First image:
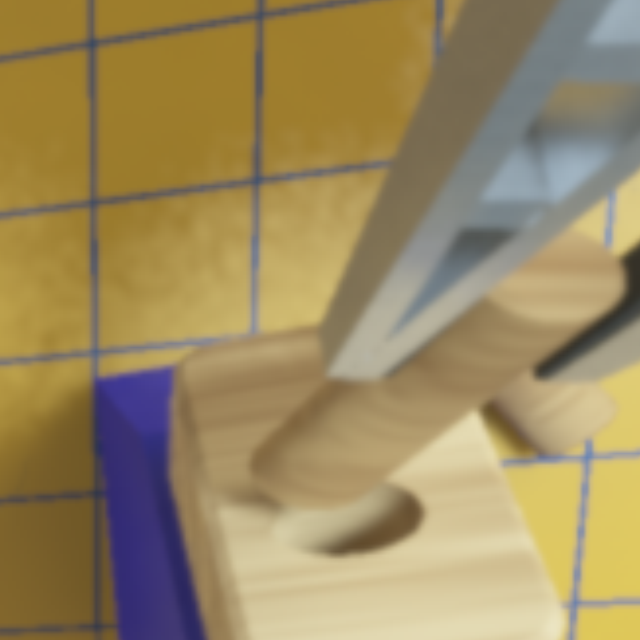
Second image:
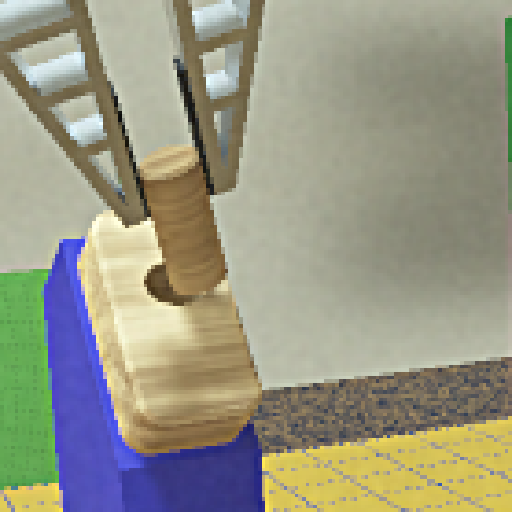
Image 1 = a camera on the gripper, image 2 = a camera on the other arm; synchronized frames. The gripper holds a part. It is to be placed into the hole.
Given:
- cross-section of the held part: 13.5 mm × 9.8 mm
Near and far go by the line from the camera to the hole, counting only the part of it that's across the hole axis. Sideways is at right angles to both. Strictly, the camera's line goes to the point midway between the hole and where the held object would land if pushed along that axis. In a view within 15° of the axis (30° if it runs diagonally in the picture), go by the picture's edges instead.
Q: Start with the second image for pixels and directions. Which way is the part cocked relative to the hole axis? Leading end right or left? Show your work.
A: Leading end at (200, 280)
30 mm back along its center line: (174, 187)
If it were straight, that would be at (237, 211)
The difference has a component of 67.5 px left
At about 4.72 px/mm, that's 67.5 / 4.72 = 14.3 mm
Its rear end leans asin(14.3 / 30) = 28° that way, so its leading end points right
Answer: Right
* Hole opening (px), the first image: (345, 516)
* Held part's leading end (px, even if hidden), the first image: (306, 474)
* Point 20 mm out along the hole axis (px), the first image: (366, 380)
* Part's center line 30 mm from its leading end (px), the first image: (488, 319)
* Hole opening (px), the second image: (176, 282)
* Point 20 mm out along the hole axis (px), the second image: (199, 238)
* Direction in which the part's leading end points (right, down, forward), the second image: [0.06, 0.71, 0.70]
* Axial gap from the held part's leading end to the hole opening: 5.0 mm
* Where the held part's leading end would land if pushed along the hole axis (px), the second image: (194, 290)
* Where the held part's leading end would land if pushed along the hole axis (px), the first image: (302, 505)

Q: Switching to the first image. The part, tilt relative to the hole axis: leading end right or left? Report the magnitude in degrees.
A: Left, 26 degrees

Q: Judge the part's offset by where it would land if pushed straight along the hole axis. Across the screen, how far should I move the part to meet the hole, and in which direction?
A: 4.4 mm to the right
